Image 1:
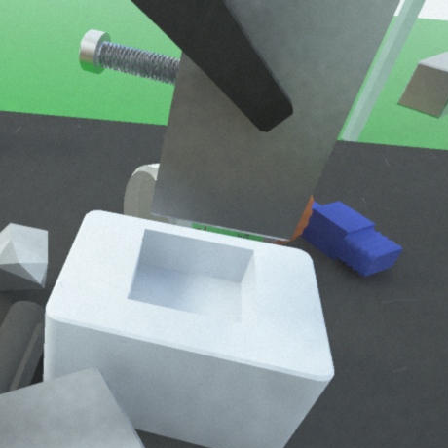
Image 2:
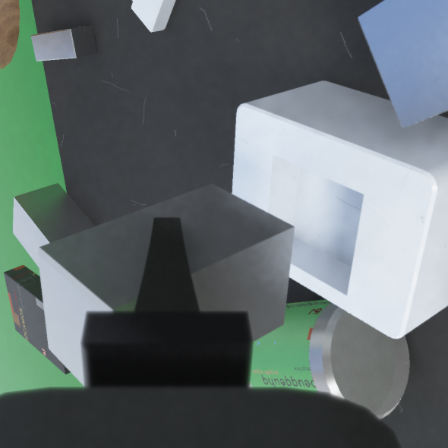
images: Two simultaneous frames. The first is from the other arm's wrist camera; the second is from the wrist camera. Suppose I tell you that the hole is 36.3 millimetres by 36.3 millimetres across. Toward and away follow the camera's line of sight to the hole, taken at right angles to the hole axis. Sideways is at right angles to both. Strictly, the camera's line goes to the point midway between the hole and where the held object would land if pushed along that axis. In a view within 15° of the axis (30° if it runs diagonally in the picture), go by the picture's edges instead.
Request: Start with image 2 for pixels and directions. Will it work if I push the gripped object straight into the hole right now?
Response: Yes. It's lined up and straight, so guide it straight in.
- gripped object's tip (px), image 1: (219, 195)
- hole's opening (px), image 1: (195, 272)
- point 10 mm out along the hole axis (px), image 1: (203, 246)
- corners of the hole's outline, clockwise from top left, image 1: (144, 228), (254, 250), (258, 327), (126, 298)
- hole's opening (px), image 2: (309, 224)
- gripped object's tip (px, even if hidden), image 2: (250, 251)
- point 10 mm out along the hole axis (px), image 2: (288, 233)
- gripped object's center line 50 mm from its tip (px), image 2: (112, 315)
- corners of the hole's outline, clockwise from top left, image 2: (272, 154), (364, 194), (347, 295), (264, 248)
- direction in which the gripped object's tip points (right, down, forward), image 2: [0.78, -0.30, 0.54]
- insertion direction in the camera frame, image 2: [0.78, -0.30, 0.54]
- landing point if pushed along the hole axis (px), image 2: (309, 224)
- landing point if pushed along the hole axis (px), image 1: (195, 272)
